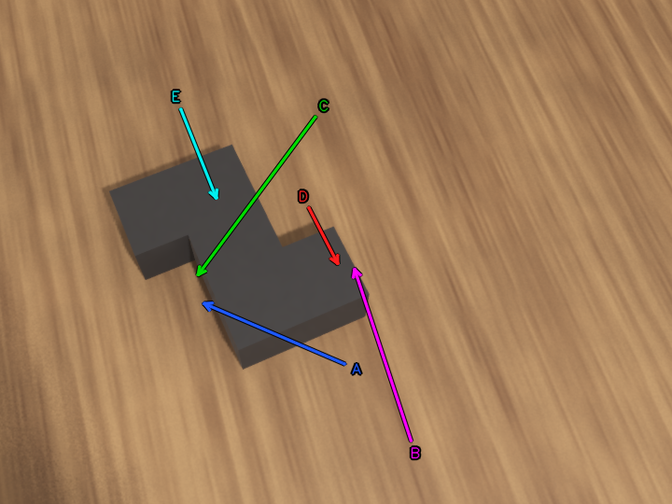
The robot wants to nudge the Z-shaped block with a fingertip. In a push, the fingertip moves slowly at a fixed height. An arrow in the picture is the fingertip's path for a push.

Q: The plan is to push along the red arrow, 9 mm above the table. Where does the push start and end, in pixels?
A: From (308, 207) to (337, 263)

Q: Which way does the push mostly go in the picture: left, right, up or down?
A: down

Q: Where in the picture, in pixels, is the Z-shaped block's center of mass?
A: (237, 253)

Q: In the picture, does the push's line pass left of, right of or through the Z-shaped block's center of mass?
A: Right of it

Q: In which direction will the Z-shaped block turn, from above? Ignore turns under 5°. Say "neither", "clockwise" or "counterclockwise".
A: clockwise
